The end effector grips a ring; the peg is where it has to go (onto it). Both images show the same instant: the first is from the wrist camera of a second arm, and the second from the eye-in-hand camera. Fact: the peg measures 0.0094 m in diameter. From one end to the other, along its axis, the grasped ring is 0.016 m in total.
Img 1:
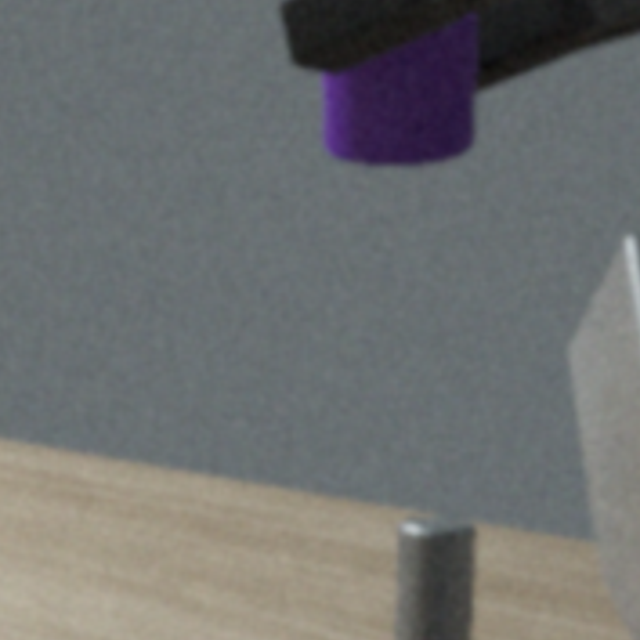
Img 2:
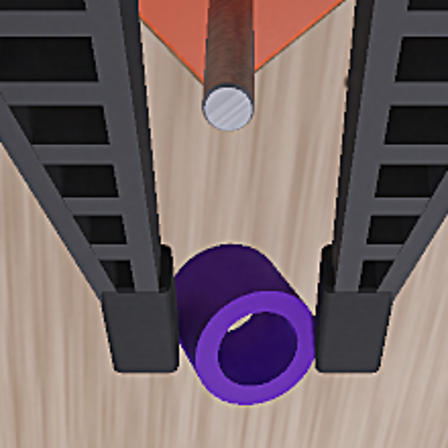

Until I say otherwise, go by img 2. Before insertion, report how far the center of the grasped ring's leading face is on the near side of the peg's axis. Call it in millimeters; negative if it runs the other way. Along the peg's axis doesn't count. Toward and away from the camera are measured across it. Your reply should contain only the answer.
-7.4

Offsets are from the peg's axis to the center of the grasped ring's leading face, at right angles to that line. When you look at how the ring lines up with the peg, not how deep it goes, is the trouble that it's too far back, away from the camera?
Yes

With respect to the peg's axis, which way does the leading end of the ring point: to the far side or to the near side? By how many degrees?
far side, 10°

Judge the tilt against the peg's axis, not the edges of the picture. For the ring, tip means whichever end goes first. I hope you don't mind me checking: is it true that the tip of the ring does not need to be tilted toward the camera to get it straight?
No

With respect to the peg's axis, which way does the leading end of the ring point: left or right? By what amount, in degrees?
left, 19°
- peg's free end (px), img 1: [437, 522]
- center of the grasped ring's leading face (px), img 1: [398, 145]
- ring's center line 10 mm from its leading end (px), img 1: [398, 62]
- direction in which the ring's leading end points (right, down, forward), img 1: [0.06, 0.89, 0.45]
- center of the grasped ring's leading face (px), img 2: [222, 298]
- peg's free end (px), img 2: [228, 109]
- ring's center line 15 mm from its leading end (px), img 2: [256, 346]
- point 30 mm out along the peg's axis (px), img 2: [225, 201]
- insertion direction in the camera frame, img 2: [0.00, -0.66, 0.75]
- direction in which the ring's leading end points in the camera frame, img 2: [-0.32, -0.50, 0.80]
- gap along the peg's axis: 45.1 mm
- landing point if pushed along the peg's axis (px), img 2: [227, 146]
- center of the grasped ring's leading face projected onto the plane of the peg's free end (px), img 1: [385, 514]
